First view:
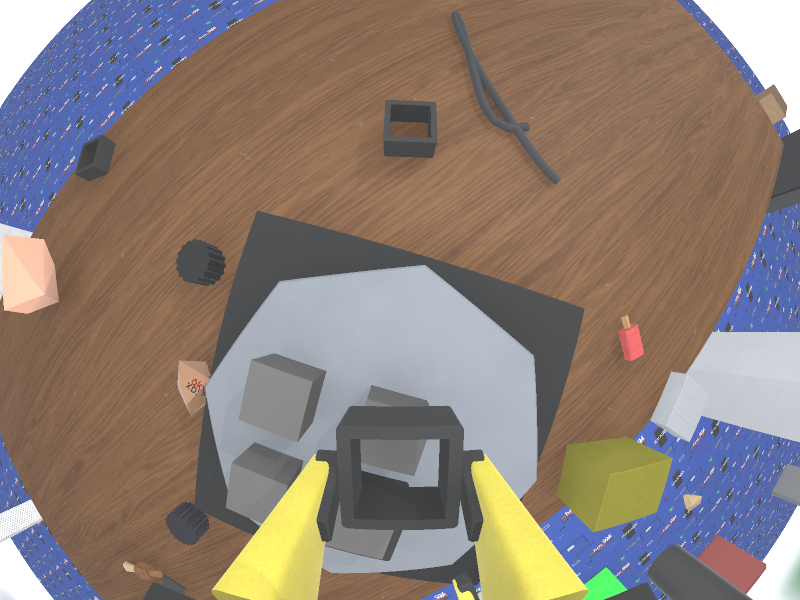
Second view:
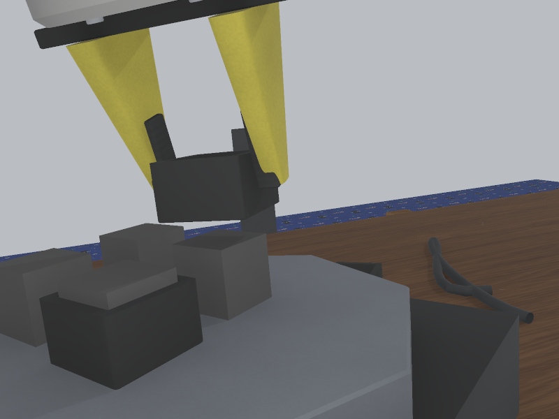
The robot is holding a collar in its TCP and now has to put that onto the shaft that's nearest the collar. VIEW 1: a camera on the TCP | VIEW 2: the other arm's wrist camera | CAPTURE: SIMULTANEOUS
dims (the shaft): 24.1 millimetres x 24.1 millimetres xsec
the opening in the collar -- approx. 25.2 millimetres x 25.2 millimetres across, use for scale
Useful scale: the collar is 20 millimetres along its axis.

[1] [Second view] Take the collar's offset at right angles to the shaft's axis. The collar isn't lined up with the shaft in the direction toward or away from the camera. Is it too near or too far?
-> Too near
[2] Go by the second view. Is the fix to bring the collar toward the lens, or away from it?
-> Away from the lens, 2.4 mm.
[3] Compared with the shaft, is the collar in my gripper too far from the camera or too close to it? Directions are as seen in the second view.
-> It's too close to the camera.
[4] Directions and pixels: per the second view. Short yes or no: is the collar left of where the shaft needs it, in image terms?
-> No
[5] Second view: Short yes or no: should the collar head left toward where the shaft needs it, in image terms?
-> Yes
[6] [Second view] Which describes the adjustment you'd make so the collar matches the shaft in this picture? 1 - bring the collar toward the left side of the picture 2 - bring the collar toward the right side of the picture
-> 1
